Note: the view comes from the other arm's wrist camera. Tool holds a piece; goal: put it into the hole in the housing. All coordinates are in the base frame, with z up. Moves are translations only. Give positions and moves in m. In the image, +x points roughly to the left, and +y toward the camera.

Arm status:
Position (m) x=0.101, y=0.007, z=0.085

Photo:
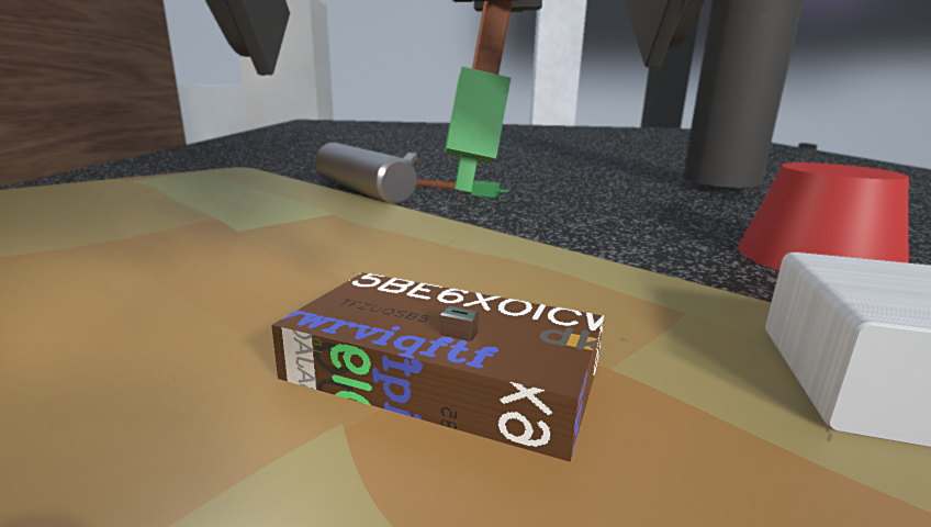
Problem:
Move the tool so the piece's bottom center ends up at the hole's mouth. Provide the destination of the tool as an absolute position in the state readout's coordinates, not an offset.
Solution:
x=0.101, y=0.011, z=0.058
